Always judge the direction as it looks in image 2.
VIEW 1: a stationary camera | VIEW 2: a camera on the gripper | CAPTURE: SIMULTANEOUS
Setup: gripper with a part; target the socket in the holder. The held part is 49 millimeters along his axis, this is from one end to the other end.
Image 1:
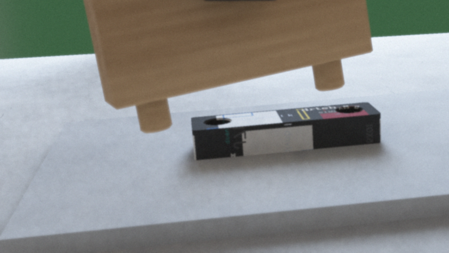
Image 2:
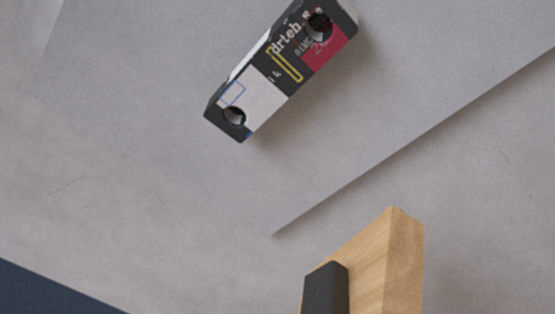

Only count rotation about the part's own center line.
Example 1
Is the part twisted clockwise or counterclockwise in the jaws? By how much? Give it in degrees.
Counterclockwise, 14.3°
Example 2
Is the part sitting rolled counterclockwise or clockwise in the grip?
Counterclockwise
